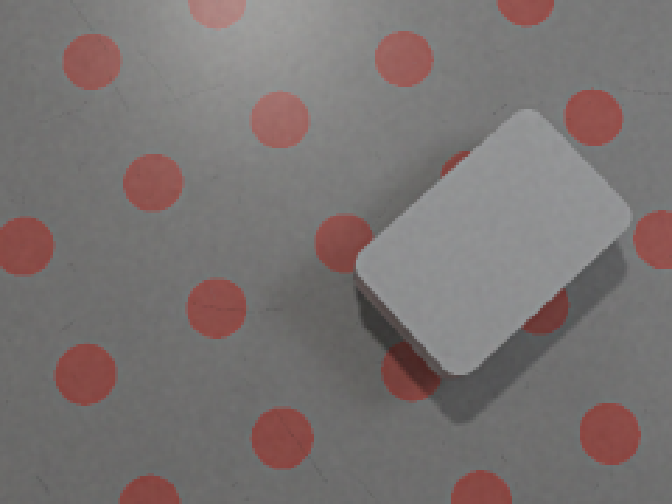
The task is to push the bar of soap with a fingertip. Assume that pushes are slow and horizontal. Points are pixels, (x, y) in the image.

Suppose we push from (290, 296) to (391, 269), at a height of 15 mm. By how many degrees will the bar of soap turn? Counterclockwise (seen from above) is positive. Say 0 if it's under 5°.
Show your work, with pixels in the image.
In the image, it goes mostly right.
The center of mass is at (488, 246).
The push's line passes through the center of mass.
Pushing right, through the center of mass, slides it with almost no turn.
Answer: 0
